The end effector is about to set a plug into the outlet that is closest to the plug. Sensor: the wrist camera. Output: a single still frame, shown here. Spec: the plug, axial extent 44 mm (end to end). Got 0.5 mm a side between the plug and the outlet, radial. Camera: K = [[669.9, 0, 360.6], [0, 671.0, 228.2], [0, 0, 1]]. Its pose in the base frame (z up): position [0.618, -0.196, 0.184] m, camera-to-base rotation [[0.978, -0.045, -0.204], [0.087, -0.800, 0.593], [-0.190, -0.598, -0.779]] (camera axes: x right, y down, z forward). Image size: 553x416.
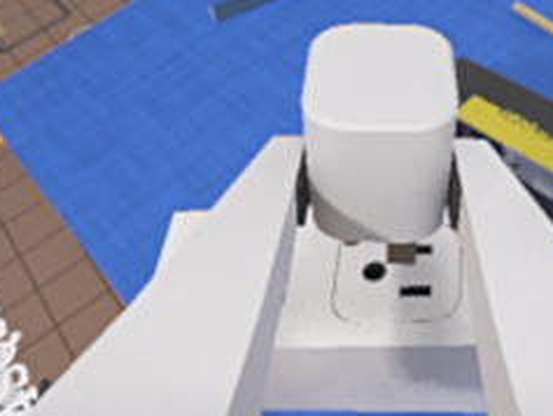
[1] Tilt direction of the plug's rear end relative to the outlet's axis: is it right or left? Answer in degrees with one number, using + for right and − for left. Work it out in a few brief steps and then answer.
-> Leading end at (377, 240)
30 mm back along its center line: (379, 133)
If it were straight, that would be at (349, 146)
The difference has a component of 32.2 px right
At about 5.34 px/mm, that's 32.2 / 5.34 = 6.0 mm
Its rear end leans asin(6.0 / 30) = 12° that way, so its leading end points left
Final answer: 12

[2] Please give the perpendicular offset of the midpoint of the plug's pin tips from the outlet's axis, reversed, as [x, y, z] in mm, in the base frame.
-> [0.0, 8.8, 0.0]

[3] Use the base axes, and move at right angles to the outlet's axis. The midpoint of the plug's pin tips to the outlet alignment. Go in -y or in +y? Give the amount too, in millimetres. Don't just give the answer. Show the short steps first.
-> Move right ≈ 2.5 mm, along [0.96, 0.28, 0.00]
Move away from the camera ≈ 8.4 mm, along [-0.28, 0.96, 0.00]
y: 2.5 × 0.28 + 8.4 × 0.96 = 8.8 mm
Final answer: +y, 8.8 mm

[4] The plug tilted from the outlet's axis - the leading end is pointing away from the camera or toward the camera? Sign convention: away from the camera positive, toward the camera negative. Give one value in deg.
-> -4

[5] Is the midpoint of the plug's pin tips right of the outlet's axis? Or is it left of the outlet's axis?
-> left

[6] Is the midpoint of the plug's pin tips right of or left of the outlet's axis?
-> left

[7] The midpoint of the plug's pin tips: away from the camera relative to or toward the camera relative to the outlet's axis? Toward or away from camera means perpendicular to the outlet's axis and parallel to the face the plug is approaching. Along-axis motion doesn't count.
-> toward

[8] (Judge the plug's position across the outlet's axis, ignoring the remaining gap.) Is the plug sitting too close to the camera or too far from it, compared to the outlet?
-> Too close

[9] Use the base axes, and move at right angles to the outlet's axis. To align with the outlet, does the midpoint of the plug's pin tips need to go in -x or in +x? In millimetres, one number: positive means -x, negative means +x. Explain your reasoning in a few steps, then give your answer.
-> Move right ≈ 2.5 mm, along [0.96, 0.28, 0.00]
Move away from the camera ≈ 8.4 mm, along [-0.28, 0.96, 0.00]
x: 2.5 × 0.96 + 8.4 × -0.28 = 0.0 mm
Final answer: 0.0

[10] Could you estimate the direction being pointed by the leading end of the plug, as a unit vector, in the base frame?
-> [-0.17, -0.12, -0.98]
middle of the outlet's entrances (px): (396, 270)
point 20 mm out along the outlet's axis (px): (384, 223)
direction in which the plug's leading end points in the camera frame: [0.00, 0.69, 0.73]
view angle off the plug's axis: 43°
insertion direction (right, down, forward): [0.19, 0.60, 0.78]
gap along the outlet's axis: 25.5 mm
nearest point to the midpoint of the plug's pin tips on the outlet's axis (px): (380, 209)
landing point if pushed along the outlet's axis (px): (394, 300)
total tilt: 12°
